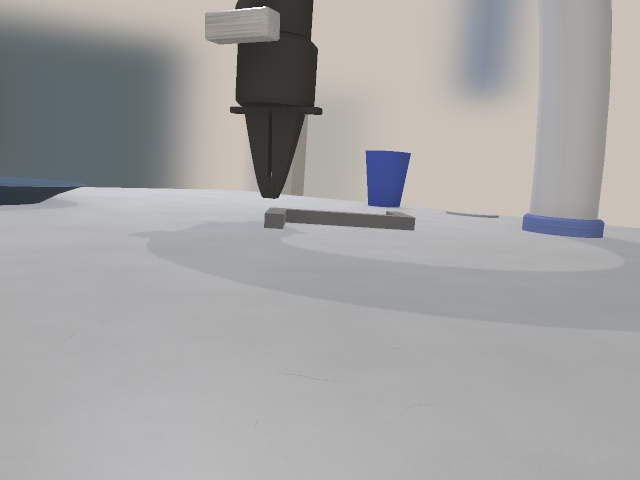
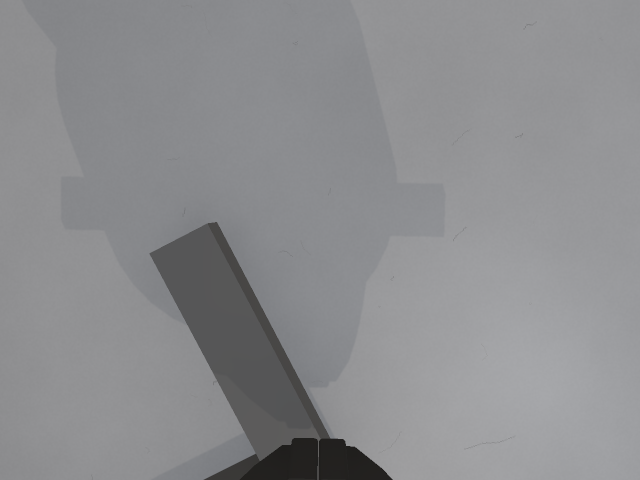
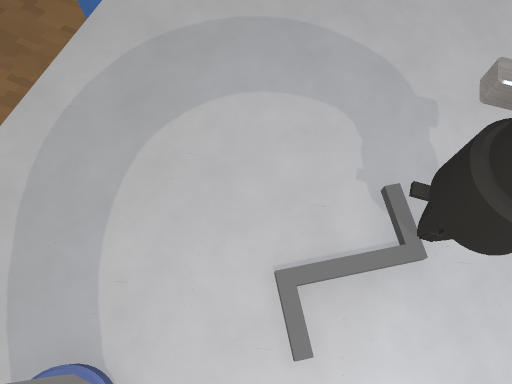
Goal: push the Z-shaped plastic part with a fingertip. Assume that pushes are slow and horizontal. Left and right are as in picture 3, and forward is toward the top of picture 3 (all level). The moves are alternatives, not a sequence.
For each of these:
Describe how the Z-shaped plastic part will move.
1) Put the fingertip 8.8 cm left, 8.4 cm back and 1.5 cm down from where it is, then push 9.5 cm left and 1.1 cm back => It slides, and turns clockwise by about 20° (seen from above).
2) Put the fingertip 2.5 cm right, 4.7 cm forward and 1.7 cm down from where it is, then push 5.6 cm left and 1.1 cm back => It slides, and turns counterclockwise by about 10° (seen from above).
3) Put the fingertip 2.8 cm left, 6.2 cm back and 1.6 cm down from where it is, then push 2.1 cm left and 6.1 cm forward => It slides, and turns counterclockwise by about 20° (seen from above).
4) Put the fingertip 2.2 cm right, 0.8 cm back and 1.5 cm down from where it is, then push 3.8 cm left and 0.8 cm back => It slides along with almost no turn.
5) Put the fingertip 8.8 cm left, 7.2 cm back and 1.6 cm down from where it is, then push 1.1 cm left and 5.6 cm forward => It slides, and turns clockwise by about 15° (seen from above).
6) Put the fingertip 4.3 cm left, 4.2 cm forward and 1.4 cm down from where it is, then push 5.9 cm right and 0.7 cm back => It slides, and turns clockwise by about 20° (seen from above).
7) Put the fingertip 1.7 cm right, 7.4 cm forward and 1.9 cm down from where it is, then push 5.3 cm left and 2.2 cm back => It slides, and turns counterclockwise by about 10° (seen from above).
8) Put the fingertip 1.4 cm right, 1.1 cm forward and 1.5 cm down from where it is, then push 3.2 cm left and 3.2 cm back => It slides, and turns clockwise by about 10° (seen from above).
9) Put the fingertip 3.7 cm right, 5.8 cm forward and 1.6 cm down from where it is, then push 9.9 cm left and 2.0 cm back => It slides, and turns counterclockwise by about 20° (seen from above).
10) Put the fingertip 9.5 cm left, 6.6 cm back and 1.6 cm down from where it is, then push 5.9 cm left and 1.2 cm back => It slides, and turns clockwise by about 10° (seen from above).
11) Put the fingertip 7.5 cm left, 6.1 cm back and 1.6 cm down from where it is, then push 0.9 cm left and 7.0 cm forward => It slides, and turns clockwise by about 25° (seen from above).
